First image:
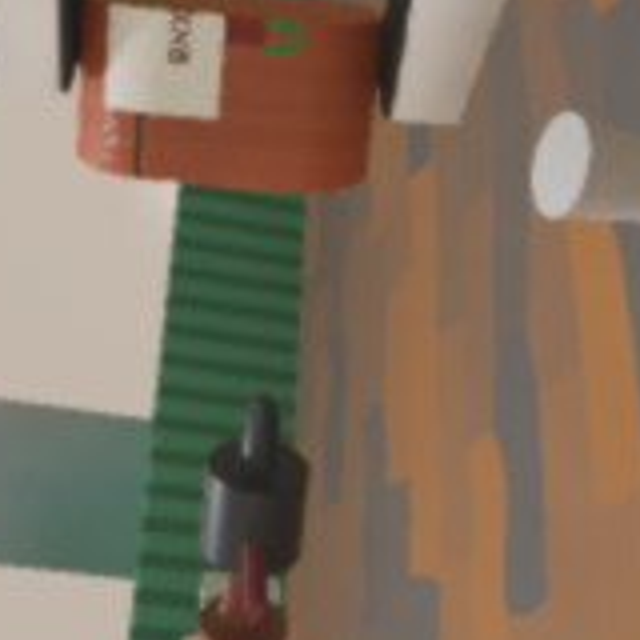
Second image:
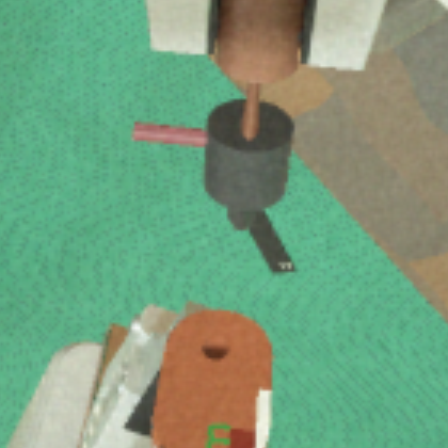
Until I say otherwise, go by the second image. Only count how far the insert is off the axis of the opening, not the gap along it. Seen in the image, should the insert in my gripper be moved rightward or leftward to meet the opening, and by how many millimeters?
Leftward, 2.0 mm
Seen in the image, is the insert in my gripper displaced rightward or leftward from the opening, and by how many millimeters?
Rightward, 2.0 mm
